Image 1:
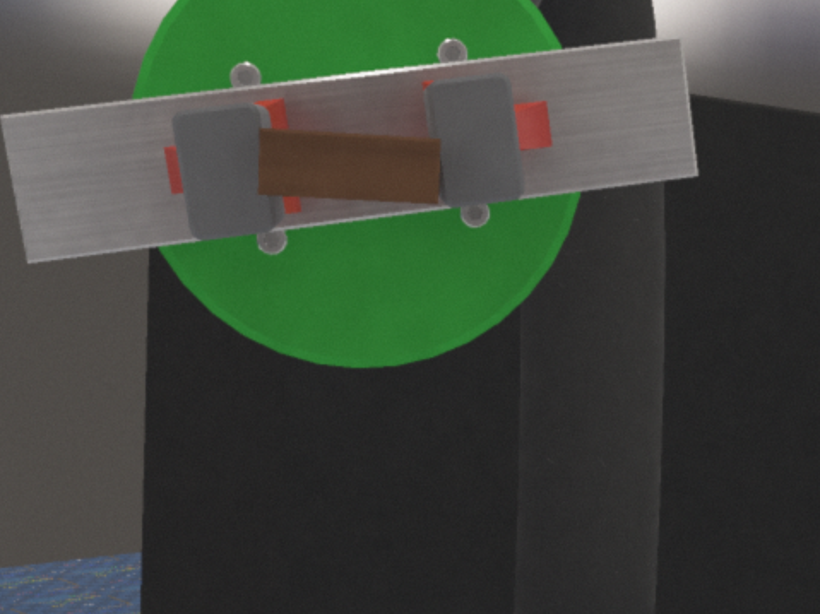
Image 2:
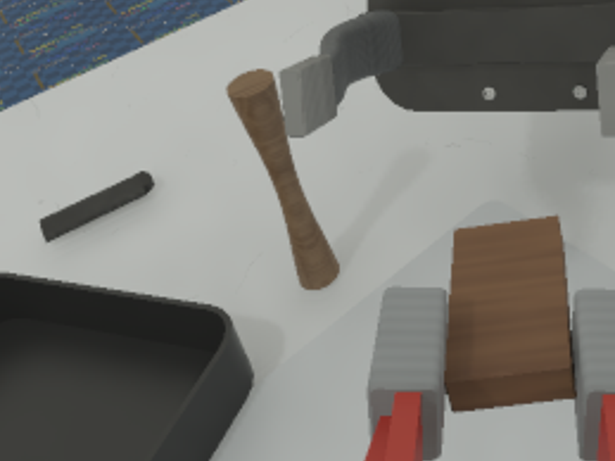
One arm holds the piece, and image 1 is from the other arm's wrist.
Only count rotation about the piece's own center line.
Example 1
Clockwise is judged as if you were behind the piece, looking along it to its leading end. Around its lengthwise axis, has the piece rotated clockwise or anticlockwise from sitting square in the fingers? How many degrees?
anticlockwise, 10°
